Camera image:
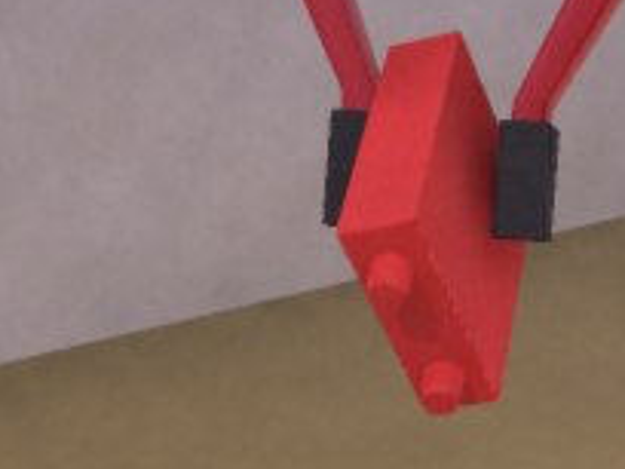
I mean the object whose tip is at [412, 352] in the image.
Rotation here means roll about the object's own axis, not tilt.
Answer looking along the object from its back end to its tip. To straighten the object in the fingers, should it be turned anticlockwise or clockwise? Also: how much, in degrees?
anticlockwise, 19°

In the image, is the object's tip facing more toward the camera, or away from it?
toward

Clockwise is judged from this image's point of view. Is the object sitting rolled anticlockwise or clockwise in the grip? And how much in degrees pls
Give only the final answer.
anticlockwise, 19°

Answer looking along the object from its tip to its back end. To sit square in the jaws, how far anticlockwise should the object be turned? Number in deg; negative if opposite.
-19
